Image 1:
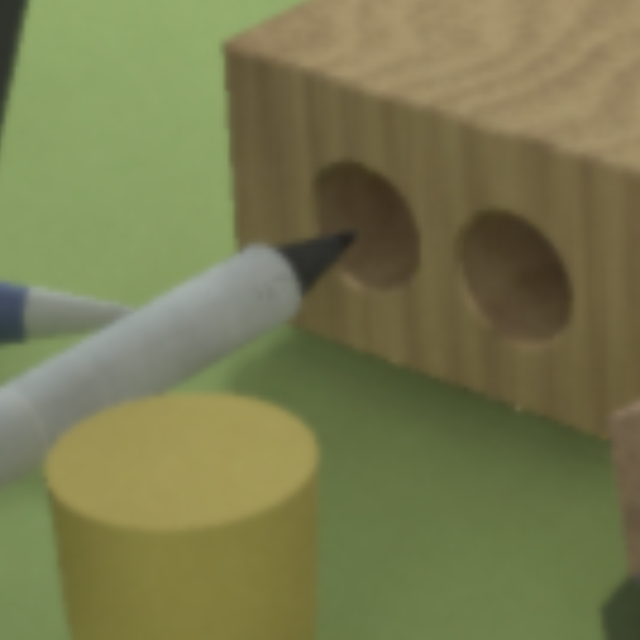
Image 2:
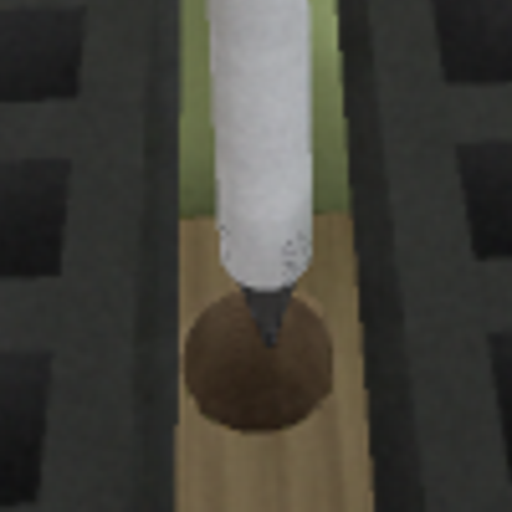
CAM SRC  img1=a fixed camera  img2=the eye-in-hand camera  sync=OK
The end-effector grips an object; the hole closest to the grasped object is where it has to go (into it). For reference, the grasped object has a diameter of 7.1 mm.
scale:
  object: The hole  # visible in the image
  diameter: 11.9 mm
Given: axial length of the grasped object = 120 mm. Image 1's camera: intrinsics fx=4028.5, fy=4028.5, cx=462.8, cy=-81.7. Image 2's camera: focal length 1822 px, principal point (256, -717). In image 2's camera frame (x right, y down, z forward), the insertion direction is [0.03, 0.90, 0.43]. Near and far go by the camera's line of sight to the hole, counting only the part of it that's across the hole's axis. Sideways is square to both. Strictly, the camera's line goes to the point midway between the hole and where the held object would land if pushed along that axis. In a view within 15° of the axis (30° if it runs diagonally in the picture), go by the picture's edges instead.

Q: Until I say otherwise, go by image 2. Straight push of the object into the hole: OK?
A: Yes. It's lined up and straight, so push it straight in.
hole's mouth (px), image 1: (364, 230)
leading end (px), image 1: (355, 233)
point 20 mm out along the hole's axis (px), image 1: (208, 319)
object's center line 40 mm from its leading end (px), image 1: (30, 421)
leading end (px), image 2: (269, 345)
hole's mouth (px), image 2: (257, 353)
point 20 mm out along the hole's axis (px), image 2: (250, 176)
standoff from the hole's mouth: 0 mm
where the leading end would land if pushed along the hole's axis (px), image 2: (269, 346)
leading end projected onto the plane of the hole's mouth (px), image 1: (356, 232)
